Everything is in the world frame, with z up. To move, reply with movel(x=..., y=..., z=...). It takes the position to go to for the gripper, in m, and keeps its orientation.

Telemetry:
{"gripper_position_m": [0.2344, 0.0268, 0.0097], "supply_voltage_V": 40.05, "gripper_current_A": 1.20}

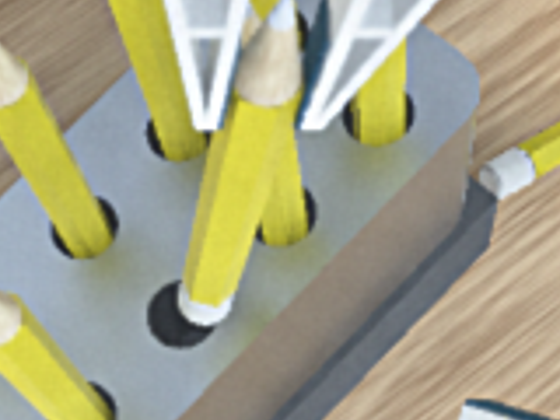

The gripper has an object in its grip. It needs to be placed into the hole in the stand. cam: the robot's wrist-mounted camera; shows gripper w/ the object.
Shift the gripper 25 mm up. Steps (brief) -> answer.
Now at [0.2344, 0.0268, 0.0097]
Move by [0.0000, 0.0000, 0.0250]
x: 0.2344 + 0.0000 = 0.2344
y: 0.0268 + 0.0000 = 0.0268
z: 0.0097 + 0.0250 = 0.0347
Final answer: movel(x=0.2344, y=0.0268, z=0.0347)
